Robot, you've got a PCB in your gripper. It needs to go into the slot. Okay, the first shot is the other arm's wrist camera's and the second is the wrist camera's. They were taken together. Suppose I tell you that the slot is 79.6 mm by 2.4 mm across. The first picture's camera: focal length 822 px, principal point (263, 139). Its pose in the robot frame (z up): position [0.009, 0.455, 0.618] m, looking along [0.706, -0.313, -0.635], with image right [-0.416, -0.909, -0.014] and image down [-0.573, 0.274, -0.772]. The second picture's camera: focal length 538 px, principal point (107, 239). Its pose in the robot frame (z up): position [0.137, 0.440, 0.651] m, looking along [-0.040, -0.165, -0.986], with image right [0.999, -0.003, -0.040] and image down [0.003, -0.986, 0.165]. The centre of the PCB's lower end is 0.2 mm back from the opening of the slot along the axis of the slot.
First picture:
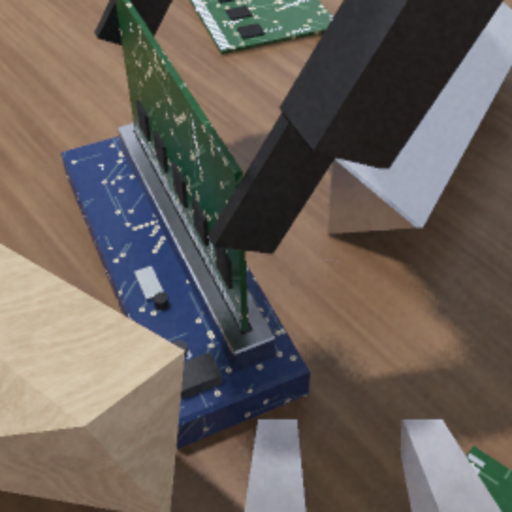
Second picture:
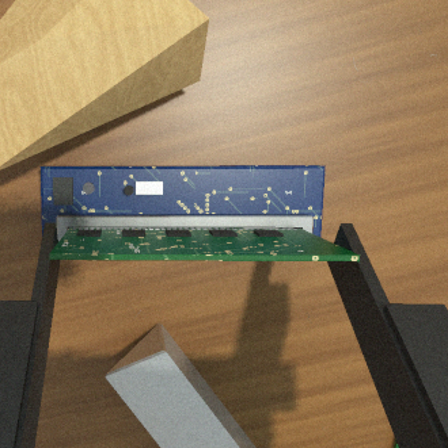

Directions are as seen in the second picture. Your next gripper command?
It's lined up and straight, so push it straight in.
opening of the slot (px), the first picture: (185, 217)
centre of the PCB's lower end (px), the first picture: (184, 217)
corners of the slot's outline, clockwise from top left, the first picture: (134, 133), (142, 130), (250, 326), (240, 330)
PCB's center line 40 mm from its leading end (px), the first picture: (171, 90)
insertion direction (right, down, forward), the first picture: [0.01, 0.77, 0.64]
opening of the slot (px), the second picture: (183, 231)
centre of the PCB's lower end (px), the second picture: (184, 230)
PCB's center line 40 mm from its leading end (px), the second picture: (199, 252)
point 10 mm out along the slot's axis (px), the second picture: (186, 235)
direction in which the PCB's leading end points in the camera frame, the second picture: [0.04, -0.16, 0.99]
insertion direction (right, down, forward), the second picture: [0.04, -0.16, 0.99]
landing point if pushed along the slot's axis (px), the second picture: (184, 230)
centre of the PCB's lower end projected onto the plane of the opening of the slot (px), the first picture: (184, 217)
